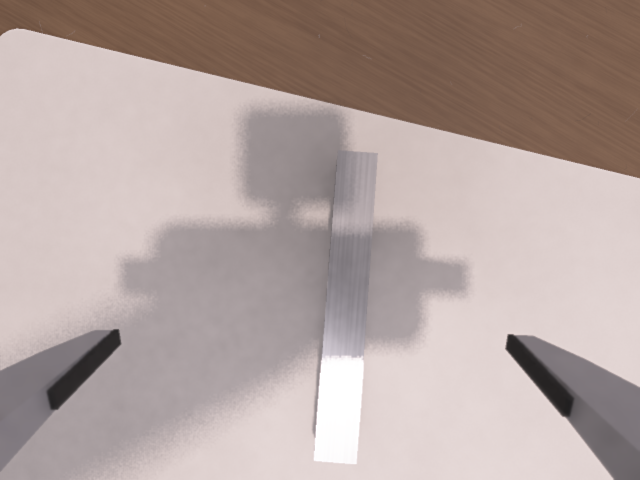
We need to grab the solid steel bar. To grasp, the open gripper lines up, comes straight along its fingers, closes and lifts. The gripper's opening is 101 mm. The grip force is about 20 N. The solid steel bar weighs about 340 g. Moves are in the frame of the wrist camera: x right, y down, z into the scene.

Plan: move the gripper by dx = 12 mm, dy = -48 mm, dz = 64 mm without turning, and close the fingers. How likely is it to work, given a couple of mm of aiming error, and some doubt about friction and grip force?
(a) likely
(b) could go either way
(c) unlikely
b

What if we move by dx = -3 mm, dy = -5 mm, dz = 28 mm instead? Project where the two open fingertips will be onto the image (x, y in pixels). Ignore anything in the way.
[156, 298] and [454, 302]

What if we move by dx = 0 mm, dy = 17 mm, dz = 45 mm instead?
[183, 350] and [446, 353]

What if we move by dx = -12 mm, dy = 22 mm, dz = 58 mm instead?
[166, 352] and [406, 355]

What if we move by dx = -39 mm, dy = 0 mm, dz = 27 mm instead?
[48, 315] and [347, 318]

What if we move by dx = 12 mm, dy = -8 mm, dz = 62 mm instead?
[227, 280] and [461, 282]
